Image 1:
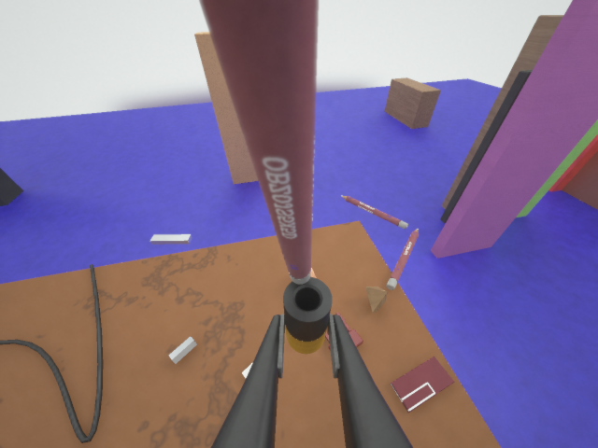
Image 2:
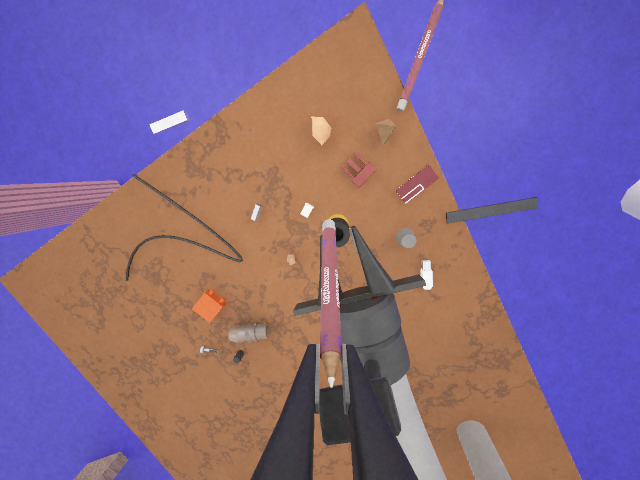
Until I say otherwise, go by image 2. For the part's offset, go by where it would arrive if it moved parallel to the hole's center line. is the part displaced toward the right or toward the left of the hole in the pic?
toward the left
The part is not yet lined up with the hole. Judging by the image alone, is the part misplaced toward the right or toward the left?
Toward the left
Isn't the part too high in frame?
Yes
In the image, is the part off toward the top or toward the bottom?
Top
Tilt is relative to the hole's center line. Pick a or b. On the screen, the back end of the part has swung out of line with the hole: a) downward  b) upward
a
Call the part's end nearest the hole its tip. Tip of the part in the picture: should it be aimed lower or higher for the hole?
lower
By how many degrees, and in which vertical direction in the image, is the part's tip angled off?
21° up
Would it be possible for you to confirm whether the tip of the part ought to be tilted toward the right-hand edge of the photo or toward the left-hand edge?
It ought to be tilted toward the right-hand edge.
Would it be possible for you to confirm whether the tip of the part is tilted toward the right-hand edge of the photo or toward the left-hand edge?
It is tilted toward the left-hand edge.
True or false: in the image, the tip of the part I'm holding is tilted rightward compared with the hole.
False
